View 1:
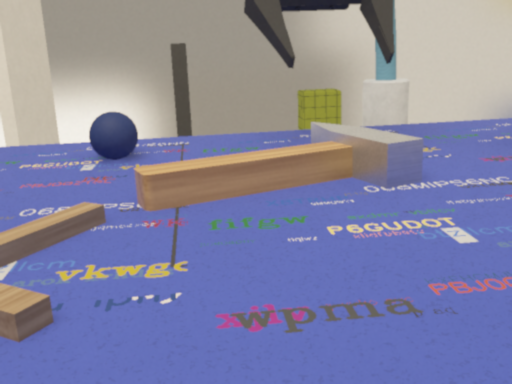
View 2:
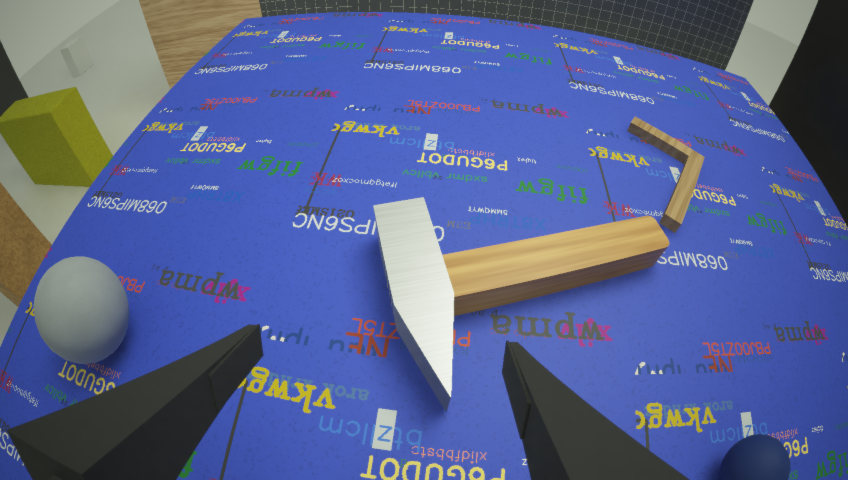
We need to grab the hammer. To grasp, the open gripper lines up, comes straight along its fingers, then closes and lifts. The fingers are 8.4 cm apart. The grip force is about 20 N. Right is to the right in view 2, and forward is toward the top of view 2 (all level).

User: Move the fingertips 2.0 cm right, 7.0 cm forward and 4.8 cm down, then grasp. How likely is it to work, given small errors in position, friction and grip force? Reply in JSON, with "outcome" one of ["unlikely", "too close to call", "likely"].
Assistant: {"outcome": "too close to call"}
